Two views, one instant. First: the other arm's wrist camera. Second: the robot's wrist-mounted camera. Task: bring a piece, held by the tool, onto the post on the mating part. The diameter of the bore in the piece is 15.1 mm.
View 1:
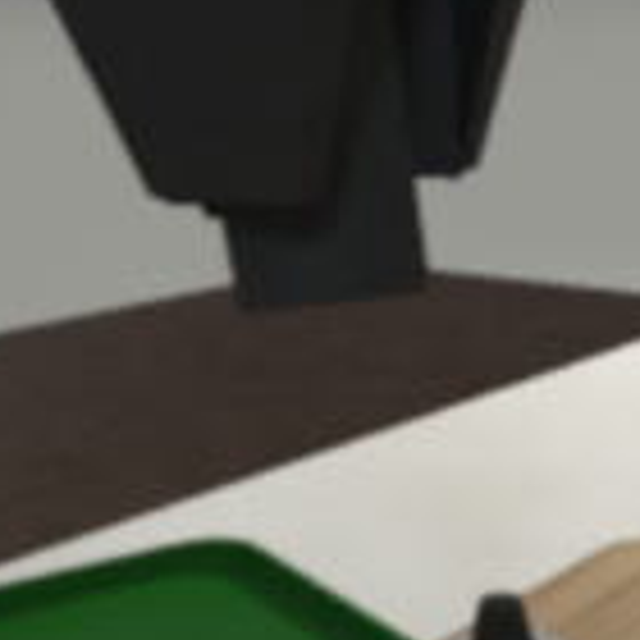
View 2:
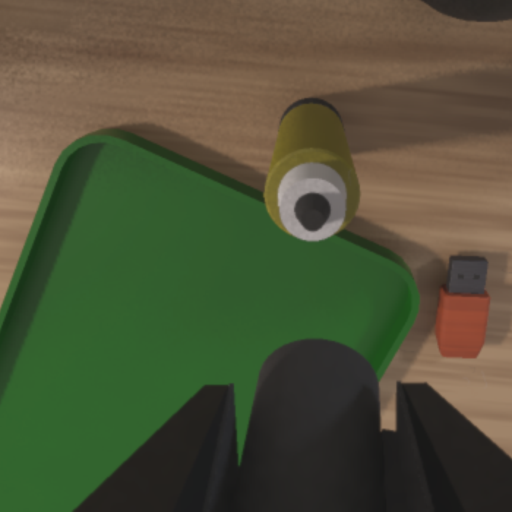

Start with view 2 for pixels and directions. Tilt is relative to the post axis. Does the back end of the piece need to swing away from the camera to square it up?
No
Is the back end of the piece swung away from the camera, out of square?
Yes
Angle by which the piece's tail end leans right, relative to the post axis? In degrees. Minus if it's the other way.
-4.5
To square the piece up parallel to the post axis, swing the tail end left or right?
right
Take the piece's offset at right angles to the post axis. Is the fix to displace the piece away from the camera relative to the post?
No
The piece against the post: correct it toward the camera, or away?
toward the camera
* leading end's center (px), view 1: [336, 300]
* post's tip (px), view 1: [499, 599]
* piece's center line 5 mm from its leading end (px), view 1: [326, 242]
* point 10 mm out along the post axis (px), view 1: [494, 502]
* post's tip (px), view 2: [312, 220]
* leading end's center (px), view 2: [318, 385]
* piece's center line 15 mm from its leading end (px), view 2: [310, 475]
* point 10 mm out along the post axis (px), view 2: [313, 241]
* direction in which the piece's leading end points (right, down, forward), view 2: [0.09, -0.39, 0.92]
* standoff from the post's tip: 27.4 mm
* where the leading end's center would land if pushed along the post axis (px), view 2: [316, 296]
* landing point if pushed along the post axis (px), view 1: [366, 578]
